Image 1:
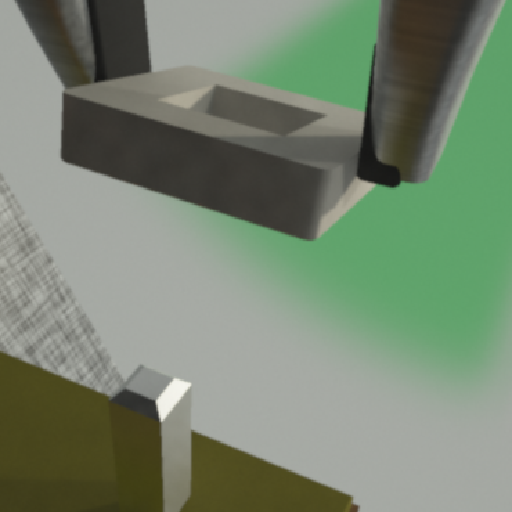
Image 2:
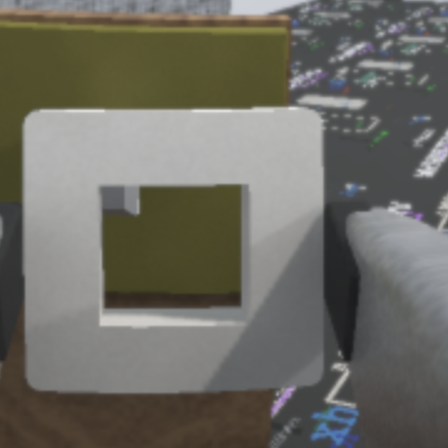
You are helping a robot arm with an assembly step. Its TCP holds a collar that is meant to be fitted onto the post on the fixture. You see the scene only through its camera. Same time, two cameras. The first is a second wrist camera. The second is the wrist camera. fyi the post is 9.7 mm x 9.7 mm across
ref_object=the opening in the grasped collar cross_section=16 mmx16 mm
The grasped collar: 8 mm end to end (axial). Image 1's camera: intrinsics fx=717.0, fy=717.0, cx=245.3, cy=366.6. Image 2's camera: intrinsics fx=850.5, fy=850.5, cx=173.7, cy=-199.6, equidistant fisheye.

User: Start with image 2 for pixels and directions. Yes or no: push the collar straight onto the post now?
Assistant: No. Swing the collar's tail end 13° away from the viewer, pivoting on its leading end. Shift the collar 9.3 mm to the left and 7.7 mm away from the viewer. Then slide it straight on.
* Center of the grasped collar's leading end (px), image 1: (236, 169)
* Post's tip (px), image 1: (150, 383)
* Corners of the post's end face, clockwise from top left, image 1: (144, 366), (174, 378), (156, 400), (125, 388)
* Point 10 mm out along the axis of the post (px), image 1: (147, 336)
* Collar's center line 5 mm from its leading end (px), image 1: (243, 130)
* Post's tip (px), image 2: (106, 192)
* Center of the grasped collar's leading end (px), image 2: (172, 244)
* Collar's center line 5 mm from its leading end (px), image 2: (173, 252)
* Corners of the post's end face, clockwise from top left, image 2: (88, 174), (124, 176), (124, 209), (88, 207)
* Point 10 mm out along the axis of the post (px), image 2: (102, 214)
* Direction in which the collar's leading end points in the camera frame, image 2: [-0.04, 0.33, 0.94]
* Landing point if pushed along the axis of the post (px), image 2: (169, 152)
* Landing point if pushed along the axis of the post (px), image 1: (225, 377)

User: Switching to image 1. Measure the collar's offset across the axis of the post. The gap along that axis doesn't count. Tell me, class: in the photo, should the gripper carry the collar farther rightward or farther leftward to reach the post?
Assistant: It should carry it farther leftward.

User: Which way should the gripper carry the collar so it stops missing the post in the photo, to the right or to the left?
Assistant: It should carry it to the left.

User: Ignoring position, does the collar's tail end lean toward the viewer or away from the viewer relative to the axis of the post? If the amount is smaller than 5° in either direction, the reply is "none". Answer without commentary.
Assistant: Away

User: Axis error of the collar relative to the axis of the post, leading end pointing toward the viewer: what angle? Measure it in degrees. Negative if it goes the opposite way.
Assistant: 11
